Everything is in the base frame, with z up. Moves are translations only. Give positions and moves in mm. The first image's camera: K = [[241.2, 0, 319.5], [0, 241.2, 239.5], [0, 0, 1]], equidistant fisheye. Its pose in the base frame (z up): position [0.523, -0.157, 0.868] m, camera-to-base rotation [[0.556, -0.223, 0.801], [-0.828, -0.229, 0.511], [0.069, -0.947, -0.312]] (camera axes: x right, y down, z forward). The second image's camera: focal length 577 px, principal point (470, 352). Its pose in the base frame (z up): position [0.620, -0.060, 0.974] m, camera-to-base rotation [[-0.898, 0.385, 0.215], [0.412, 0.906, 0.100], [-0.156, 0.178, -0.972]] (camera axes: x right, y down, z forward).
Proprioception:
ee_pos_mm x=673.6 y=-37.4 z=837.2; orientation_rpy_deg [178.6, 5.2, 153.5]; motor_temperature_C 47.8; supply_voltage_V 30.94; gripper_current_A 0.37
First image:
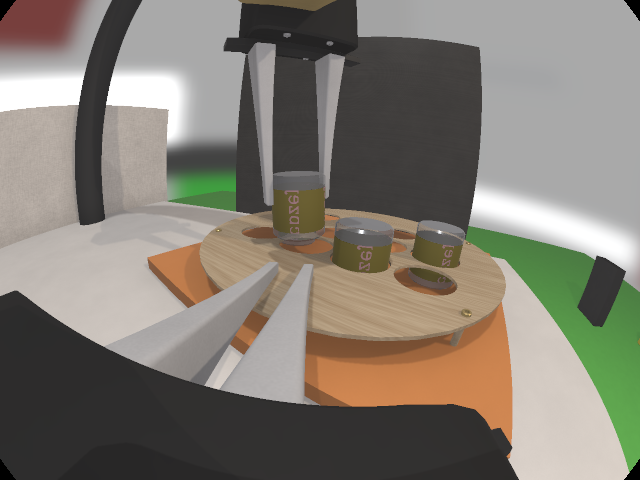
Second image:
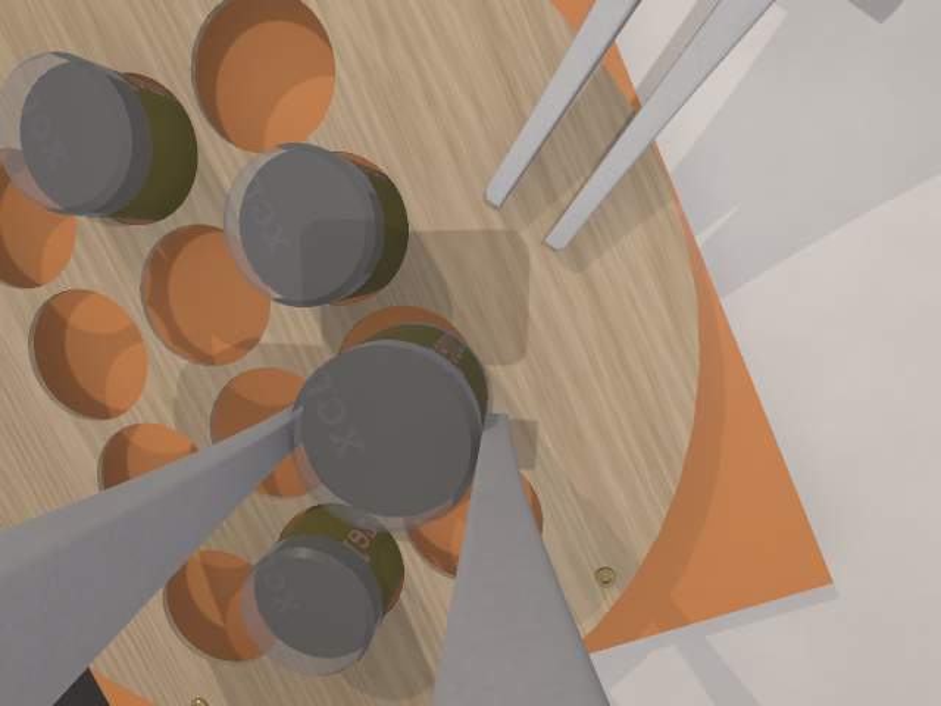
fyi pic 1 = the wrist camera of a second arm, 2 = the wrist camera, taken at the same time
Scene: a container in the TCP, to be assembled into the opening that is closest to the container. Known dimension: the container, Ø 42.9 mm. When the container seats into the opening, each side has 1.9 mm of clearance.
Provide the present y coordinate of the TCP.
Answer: -37.4 mm
